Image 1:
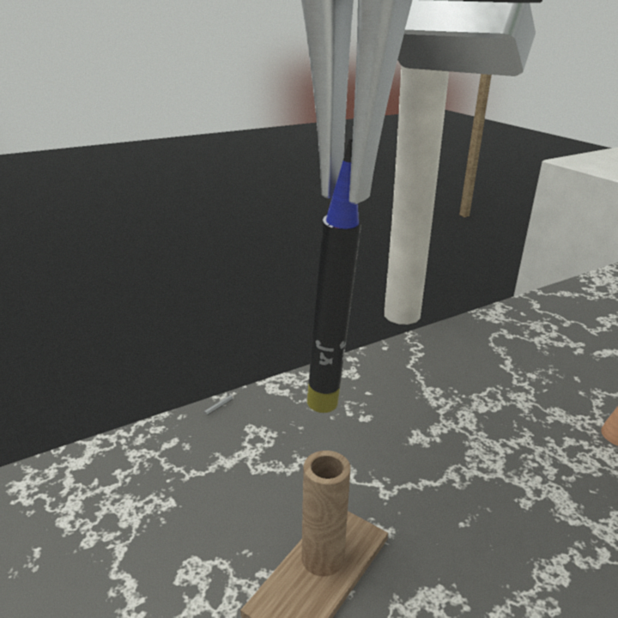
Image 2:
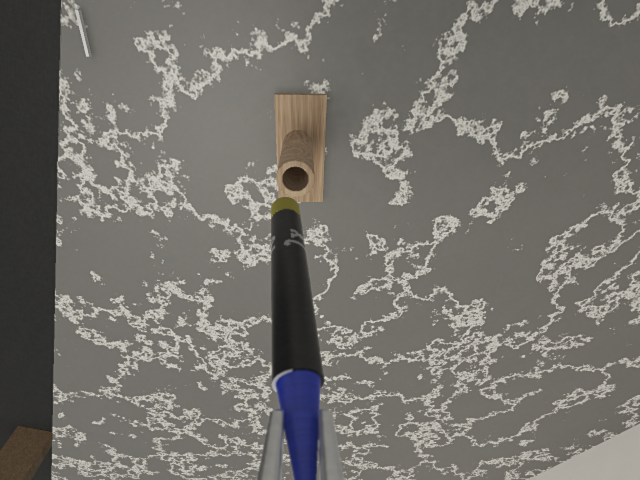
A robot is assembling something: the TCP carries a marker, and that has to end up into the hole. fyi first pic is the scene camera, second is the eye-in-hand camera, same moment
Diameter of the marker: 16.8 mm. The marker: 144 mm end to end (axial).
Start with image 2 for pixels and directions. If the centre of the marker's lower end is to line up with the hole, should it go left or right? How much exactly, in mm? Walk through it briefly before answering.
Leading end at (285, 208), hole at (295, 179)
Gap along the axis ≈ 42.6 mm
Pushed straight in, it lands at (288, 179)
Its miss has a component of 7.0 px left
Scale that way ≈ 1.43 px/mm
Offset = 7.0 / 1.43 = 4.9 mm
So: Right, 4.9 mm

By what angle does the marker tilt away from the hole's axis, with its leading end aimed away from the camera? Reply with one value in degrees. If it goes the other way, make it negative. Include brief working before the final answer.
Leading end at (285, 208)
50 mm back along its center line: (289, 264)
If it were straight, that would be at (279, 260)
The difference has a component of 3.2 px away from the camera
At about 1.71 px/mm, that's 3.2 / 1.71 = 1.9 mm
Its back end leans asin(1.9 / 50) = 2° that way, so its leading end points towards the camera
So: -2

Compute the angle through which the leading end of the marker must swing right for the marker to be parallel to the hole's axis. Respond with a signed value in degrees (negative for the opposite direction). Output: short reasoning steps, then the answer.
Leading end at (285, 208)
50 mm back along its center line: (289, 264)
If it were straight, that would be at (279, 260)
The difference has a component of 10.4 px right
At about 2.18 px/mm, that's 10.4 / 2.18 = 4.8 mm
Its back end leans asin(4.8 / 50) = 6° that way, so its leading end points left
So: 6

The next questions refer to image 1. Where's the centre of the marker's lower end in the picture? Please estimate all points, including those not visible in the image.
(322, 403)

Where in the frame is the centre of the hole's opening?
(327, 466)

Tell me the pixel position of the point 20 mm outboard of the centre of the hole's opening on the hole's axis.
(328, 439)

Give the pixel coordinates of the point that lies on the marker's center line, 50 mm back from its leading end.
(330, 328)

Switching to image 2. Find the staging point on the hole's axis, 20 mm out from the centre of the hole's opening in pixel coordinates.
(294, 191)

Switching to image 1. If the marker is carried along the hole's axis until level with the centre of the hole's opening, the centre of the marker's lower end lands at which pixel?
(319, 462)

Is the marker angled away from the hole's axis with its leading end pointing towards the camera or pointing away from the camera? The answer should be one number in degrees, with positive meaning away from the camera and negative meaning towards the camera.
5

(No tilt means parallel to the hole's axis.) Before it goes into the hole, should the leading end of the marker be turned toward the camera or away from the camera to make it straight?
toward

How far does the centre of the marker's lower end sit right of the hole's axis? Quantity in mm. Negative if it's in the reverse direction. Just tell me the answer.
-4.2
